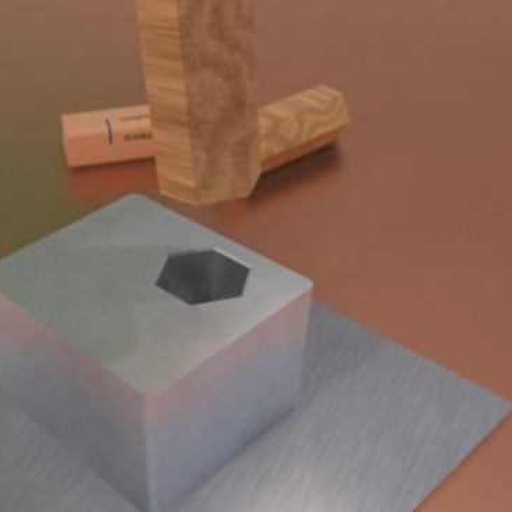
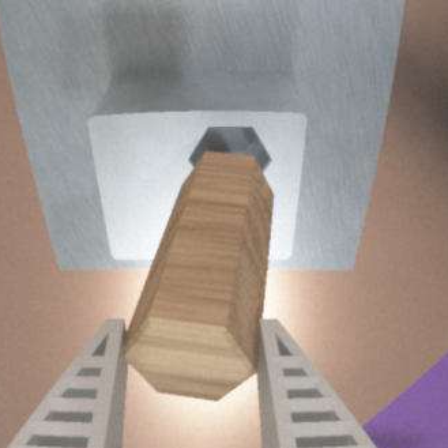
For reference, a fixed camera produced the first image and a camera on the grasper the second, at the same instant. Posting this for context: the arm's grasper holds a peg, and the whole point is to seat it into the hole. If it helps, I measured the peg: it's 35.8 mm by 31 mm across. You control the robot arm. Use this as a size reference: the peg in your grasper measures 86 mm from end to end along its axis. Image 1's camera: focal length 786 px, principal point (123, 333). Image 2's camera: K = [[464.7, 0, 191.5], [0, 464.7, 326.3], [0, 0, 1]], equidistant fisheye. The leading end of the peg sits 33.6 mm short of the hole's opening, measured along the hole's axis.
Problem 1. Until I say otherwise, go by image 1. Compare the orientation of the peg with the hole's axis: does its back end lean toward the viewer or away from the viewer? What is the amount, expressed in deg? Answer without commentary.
away, 5°

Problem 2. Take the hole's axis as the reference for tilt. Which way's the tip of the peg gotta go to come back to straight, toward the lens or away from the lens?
Away

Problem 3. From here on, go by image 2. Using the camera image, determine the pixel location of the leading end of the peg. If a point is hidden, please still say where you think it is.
(228, 187)

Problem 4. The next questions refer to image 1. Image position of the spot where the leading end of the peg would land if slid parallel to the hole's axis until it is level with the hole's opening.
(209, 266)

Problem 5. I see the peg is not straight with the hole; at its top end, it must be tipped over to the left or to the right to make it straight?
It must be tipped to the right.

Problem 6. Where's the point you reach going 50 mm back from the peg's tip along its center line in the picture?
(197, 34)

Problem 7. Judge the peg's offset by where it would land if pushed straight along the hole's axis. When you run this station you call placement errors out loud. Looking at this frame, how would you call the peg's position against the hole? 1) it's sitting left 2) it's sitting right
2

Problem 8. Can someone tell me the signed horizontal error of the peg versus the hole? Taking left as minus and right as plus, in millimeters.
+2.2 mm

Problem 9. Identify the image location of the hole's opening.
(202, 274)

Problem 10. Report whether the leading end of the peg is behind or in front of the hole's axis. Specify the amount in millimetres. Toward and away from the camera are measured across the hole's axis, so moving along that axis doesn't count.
behind, 5.1 mm

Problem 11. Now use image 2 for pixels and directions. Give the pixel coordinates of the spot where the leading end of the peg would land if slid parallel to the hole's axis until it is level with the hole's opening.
(226, 149)

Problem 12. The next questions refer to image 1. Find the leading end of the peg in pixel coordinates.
(211, 185)

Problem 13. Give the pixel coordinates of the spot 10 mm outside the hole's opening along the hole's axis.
(203, 251)

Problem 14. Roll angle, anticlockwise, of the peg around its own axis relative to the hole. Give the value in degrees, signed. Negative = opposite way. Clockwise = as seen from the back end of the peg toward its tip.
-2

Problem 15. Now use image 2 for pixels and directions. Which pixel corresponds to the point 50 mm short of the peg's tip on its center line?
(208, 272)

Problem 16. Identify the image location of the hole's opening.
(230, 159)

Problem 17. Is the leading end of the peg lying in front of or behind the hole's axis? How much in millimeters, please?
in front, 5.3 mm
